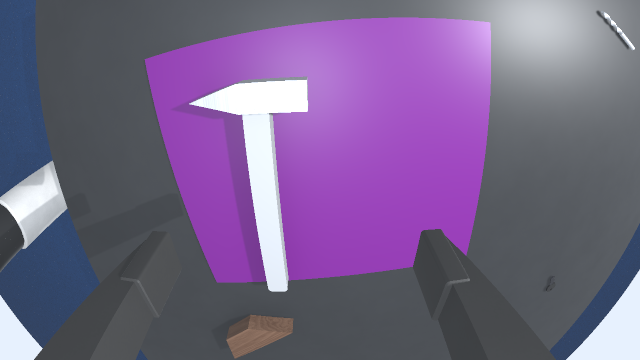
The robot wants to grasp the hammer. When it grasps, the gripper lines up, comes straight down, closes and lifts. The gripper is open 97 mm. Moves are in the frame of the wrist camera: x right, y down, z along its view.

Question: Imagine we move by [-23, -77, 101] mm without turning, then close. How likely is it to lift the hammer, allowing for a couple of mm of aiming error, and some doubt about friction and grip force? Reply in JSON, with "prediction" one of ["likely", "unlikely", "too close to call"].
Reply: {"prediction": "too close to call"}

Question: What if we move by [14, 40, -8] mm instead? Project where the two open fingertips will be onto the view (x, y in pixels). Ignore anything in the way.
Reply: [210, 349] and [445, 342]

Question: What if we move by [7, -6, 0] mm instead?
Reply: [190, 238] and [433, 235]

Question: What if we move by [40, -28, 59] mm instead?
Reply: [286, 182] and [446, 179]

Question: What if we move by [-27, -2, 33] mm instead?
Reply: [161, 229] and [342, 231]
